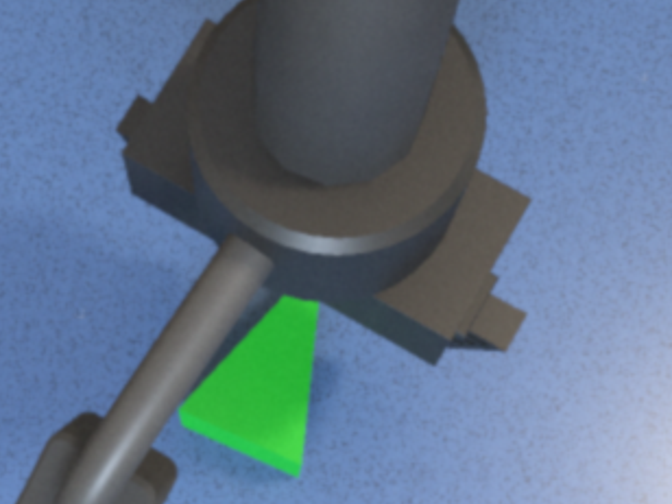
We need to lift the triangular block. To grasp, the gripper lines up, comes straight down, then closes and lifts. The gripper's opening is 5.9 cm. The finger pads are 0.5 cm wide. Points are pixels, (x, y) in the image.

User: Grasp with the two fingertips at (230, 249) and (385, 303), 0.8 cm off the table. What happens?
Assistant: It's held firmly, and lifts cleanly.
